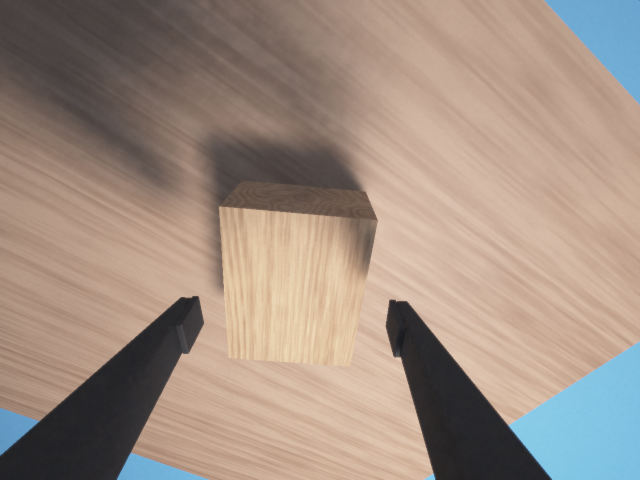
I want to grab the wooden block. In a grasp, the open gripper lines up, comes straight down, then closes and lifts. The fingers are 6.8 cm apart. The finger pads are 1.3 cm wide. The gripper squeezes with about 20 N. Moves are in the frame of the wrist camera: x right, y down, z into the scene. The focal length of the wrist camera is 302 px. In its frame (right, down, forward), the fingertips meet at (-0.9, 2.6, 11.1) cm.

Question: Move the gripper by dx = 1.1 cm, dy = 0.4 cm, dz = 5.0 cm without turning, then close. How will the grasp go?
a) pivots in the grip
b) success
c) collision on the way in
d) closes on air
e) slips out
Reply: c

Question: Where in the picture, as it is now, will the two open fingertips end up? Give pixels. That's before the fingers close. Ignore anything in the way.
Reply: (259, 295) and (386, 297)

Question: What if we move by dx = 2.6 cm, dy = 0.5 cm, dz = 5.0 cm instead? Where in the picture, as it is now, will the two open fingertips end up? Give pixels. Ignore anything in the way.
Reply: (286, 297) and (414, 299)

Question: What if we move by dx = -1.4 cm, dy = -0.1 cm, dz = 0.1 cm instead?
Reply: (166, 304) and (349, 308)
